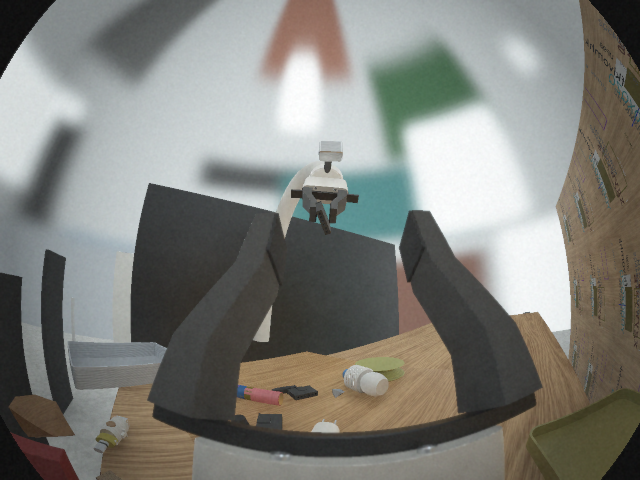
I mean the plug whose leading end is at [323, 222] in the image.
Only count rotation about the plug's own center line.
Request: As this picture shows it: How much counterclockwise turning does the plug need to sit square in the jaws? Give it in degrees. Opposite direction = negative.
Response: -24
